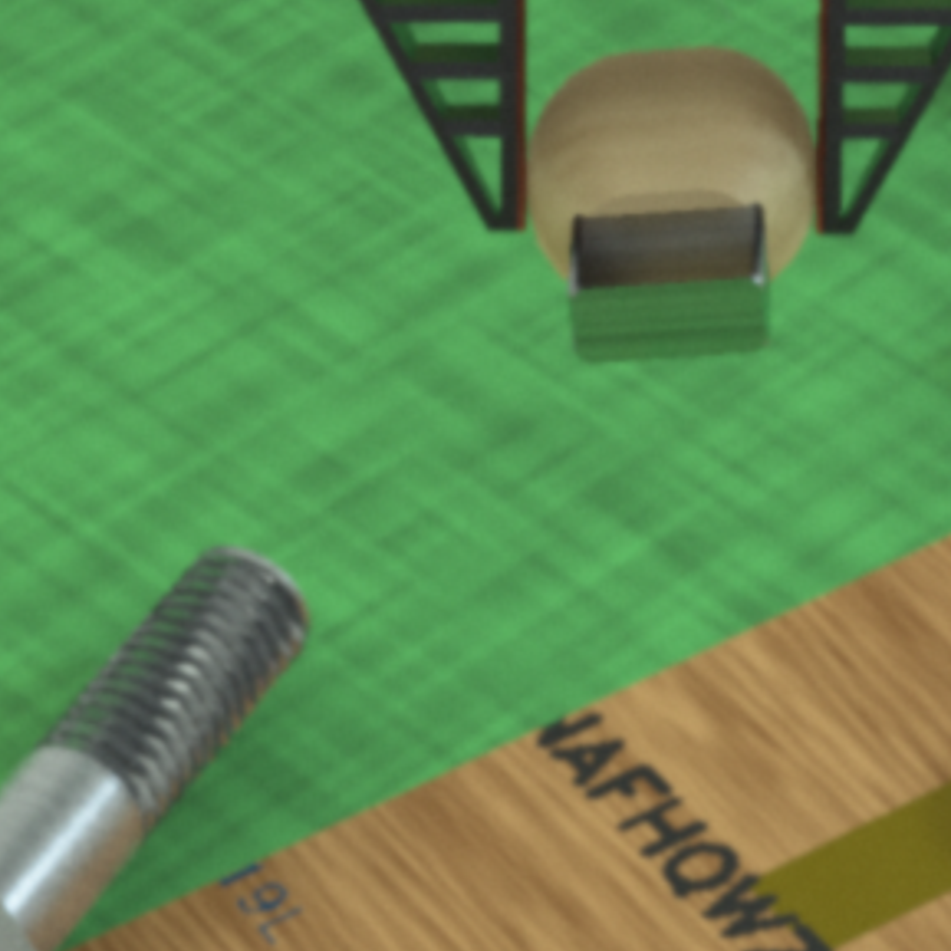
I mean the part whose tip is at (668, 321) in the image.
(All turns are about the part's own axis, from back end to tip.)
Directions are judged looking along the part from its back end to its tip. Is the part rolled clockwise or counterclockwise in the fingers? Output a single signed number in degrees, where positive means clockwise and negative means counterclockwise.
5
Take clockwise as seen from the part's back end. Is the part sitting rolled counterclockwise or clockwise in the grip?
clockwise
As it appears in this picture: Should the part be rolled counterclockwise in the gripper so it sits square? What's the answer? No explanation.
no
